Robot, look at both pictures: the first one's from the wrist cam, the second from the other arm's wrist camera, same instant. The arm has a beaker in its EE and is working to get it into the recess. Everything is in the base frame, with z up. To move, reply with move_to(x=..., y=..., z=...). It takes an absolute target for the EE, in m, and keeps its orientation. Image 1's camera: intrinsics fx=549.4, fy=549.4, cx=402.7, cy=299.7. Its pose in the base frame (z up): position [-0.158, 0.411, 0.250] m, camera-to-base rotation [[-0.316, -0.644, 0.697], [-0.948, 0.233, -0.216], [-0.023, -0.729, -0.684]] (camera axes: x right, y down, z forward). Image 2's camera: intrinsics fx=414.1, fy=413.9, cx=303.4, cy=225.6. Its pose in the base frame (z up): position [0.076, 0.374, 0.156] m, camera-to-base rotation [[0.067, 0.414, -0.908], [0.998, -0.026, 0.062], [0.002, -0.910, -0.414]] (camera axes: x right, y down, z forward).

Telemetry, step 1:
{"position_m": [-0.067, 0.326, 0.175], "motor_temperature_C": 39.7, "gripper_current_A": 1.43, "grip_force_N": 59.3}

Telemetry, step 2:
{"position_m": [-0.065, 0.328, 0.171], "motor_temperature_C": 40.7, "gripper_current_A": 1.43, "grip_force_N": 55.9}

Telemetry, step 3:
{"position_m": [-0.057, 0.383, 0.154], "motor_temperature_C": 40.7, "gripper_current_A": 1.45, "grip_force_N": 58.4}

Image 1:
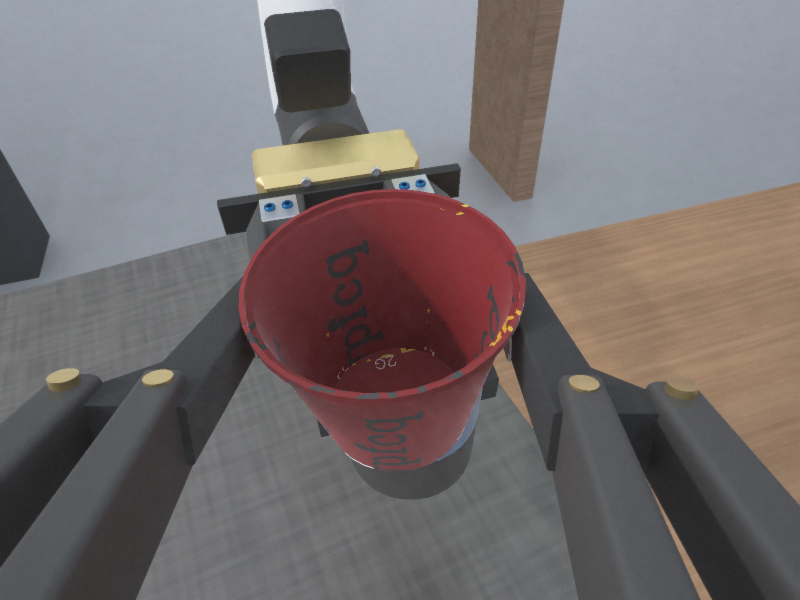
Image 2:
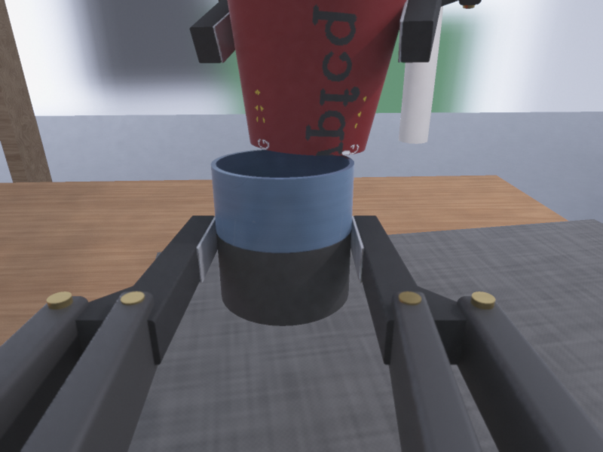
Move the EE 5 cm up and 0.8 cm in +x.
move_to(x=-0.049, y=0.383, z=0.204)
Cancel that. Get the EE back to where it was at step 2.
move_to(x=-0.065, y=0.328, z=0.171)
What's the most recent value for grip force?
58.4 N
